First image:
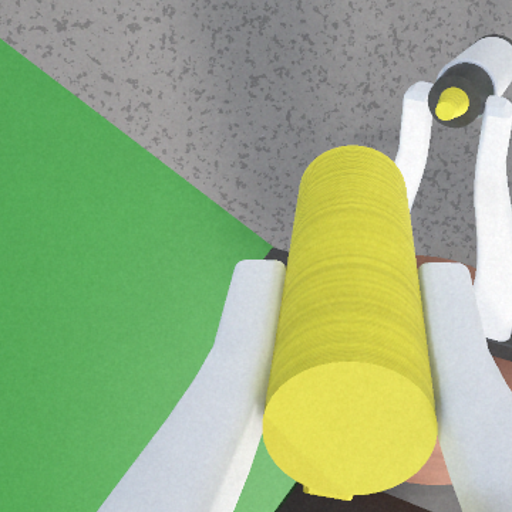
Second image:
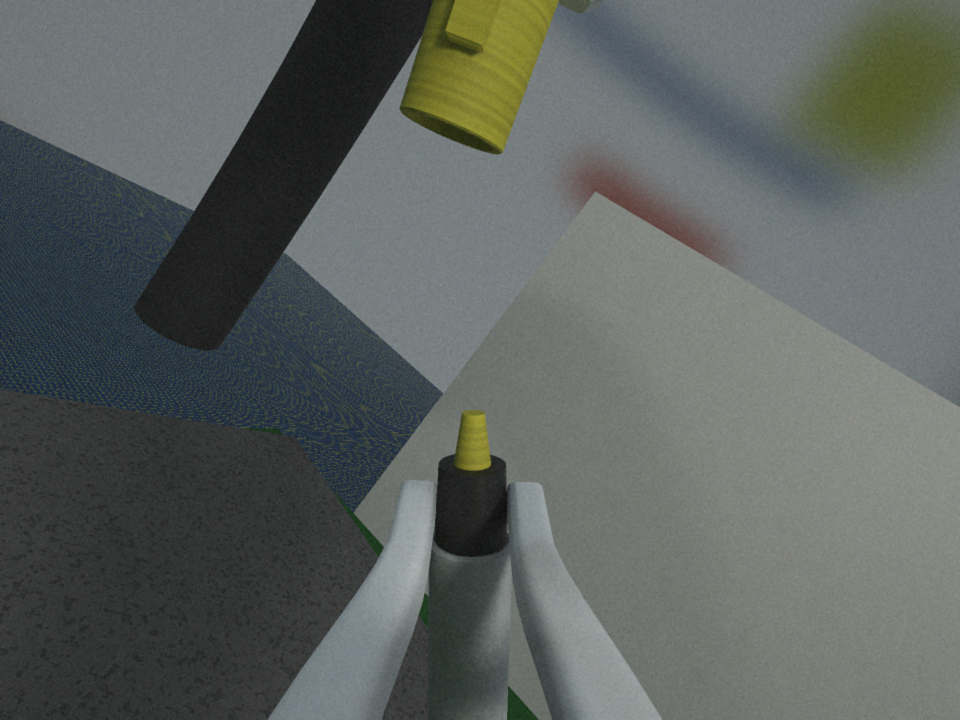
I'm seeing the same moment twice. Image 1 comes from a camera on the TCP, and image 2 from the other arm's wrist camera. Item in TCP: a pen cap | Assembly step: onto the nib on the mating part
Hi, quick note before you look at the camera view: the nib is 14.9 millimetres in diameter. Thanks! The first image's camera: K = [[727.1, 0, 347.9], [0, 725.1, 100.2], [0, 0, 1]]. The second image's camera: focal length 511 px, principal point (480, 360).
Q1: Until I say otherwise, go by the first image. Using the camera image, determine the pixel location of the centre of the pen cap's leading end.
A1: (352, 193)
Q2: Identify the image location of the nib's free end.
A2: (444, 111)
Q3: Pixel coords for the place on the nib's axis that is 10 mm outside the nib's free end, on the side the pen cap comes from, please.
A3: (435, 121)
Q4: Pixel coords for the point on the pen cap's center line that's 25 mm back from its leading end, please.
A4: (351, 277)
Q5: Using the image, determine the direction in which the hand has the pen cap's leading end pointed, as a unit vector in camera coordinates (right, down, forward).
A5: [0.01, -0.36, 0.93]
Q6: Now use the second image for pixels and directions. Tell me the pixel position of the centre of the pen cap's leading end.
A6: (451, 133)
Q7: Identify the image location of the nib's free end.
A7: (473, 412)
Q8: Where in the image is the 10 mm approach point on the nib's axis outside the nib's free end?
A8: (474, 362)
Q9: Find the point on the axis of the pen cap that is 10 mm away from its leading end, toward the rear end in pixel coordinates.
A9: (472, 72)
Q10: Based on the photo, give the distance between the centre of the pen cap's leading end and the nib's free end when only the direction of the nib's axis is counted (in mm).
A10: 51
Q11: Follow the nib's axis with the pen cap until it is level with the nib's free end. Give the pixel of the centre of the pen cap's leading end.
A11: (447, 418)
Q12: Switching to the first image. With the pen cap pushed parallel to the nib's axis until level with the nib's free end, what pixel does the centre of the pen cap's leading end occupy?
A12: (422, 124)
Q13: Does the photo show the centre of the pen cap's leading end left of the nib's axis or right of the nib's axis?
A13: left
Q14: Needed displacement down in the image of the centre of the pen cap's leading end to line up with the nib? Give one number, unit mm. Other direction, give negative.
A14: -4
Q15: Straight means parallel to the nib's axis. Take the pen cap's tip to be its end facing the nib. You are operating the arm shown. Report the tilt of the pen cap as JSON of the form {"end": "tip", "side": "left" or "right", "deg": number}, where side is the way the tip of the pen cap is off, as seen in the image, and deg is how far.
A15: {"end": "tip", "side": "left", "deg": 18.8}
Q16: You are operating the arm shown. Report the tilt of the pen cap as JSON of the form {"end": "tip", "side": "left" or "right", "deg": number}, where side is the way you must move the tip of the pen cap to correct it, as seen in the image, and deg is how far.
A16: {"end": "tip", "side": "right", "deg": 18.8}
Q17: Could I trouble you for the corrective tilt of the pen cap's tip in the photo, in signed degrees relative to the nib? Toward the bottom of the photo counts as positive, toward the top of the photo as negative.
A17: +8.6°
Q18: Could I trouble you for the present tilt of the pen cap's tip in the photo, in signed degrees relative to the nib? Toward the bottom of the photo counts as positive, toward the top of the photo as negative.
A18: -8.6°
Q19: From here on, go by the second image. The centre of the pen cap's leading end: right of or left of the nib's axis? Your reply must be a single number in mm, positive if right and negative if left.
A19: -5
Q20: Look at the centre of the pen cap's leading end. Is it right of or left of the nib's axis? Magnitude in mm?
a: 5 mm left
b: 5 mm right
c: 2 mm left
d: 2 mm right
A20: a
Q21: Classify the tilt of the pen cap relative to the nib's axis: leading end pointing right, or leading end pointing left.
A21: left
